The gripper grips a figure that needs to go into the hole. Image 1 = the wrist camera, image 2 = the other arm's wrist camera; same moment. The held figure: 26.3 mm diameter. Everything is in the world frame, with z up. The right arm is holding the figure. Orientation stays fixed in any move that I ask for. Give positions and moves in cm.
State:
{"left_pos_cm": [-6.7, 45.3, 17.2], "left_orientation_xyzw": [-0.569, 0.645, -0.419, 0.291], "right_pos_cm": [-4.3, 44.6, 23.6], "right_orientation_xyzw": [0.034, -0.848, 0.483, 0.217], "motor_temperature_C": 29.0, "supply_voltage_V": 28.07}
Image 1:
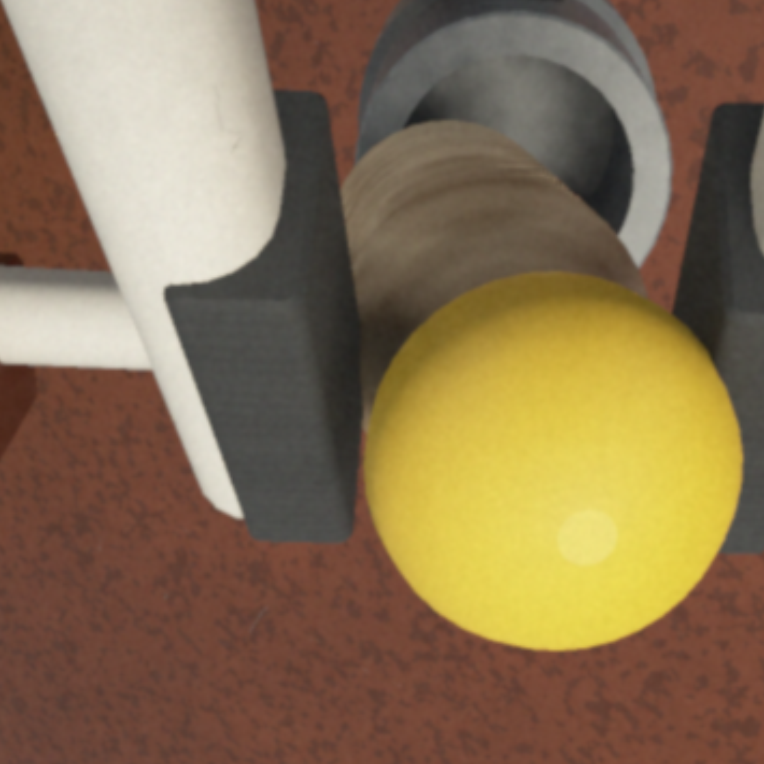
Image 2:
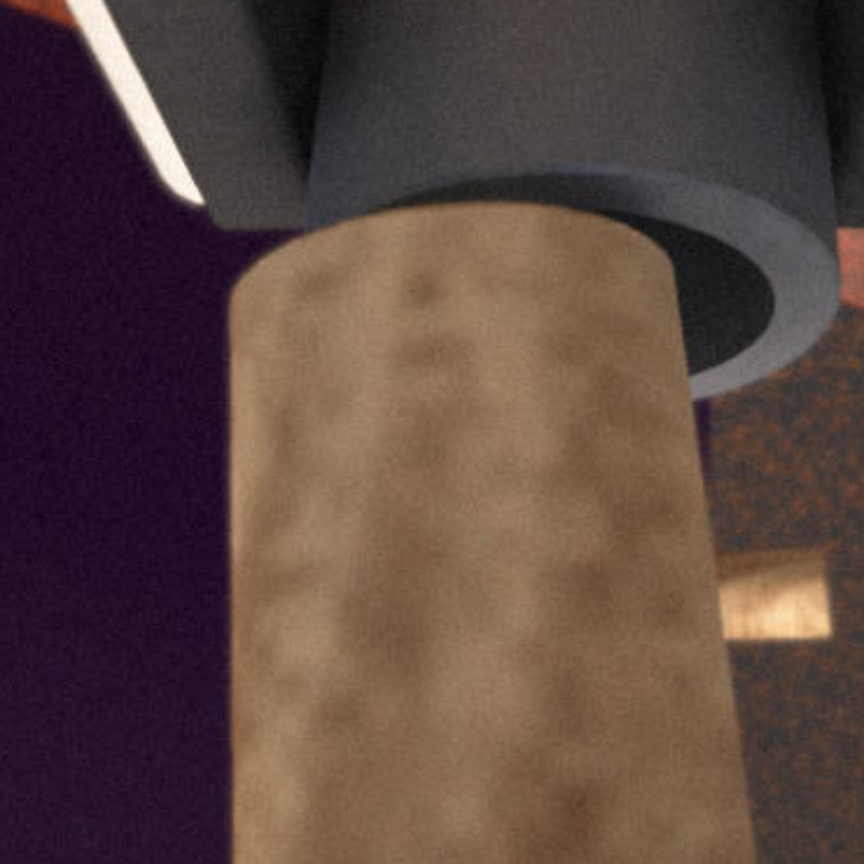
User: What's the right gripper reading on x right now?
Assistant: -4.3 cm
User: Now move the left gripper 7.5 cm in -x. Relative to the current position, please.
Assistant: [-7.5, 0.0, 0.0]
